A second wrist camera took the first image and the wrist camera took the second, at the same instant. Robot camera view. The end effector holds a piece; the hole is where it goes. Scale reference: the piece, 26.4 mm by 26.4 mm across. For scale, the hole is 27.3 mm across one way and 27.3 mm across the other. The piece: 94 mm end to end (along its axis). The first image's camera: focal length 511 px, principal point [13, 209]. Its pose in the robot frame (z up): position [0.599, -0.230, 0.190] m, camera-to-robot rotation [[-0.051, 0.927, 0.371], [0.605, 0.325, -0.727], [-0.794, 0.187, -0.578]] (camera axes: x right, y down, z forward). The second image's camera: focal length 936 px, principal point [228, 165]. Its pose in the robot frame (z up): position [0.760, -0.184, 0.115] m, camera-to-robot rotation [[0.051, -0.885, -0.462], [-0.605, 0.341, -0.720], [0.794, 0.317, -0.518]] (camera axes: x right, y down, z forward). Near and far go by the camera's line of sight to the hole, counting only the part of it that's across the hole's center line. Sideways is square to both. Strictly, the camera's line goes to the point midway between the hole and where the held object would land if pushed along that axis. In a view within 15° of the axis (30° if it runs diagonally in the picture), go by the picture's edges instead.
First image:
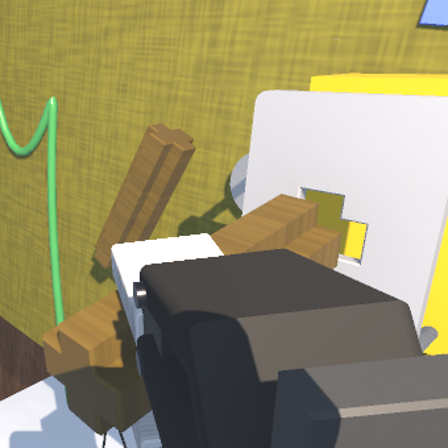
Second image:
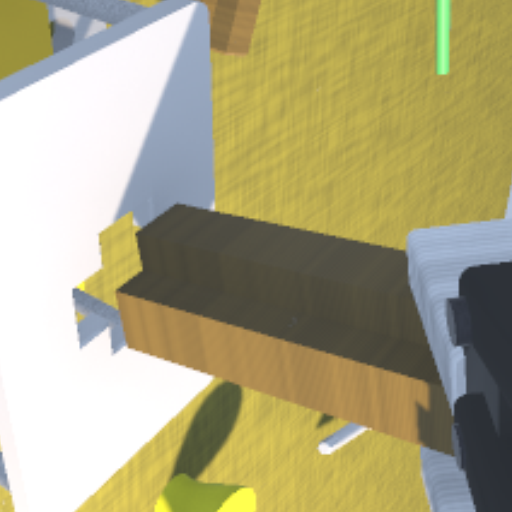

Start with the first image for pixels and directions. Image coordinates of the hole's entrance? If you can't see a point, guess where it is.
[314, 233]

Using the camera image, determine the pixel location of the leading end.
[297, 234]

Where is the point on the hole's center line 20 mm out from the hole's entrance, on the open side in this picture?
[284, 247]

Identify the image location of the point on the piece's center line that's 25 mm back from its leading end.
[251, 265]

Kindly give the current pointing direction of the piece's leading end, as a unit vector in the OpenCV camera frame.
[0.81, -0.34, 0.48]

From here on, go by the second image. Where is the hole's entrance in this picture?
[131, 277]

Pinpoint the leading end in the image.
[165, 280]

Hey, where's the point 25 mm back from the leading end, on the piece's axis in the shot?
[281, 311]

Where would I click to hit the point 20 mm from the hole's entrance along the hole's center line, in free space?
[218, 321]

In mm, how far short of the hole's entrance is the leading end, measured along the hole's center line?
5 mm

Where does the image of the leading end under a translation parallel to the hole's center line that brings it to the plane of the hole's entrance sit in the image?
[142, 269]

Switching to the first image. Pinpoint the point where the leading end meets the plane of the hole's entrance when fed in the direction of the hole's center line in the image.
[304, 231]

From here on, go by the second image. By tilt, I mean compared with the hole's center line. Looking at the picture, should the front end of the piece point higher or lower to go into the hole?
higher

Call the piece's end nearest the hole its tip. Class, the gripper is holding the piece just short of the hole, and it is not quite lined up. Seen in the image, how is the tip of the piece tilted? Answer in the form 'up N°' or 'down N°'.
down 9°

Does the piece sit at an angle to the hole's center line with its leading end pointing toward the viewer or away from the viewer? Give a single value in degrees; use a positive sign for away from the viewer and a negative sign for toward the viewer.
+6

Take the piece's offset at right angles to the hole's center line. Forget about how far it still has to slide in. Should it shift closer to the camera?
Yes

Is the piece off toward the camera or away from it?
away

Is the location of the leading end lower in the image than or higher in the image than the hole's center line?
Higher

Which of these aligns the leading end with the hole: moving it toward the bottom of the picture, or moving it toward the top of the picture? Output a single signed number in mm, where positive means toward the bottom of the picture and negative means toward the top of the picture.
+2

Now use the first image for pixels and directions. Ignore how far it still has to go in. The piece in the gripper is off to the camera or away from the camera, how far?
Away from the camera, 2 mm.

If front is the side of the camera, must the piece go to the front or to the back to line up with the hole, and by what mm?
To the front, 2 mm.
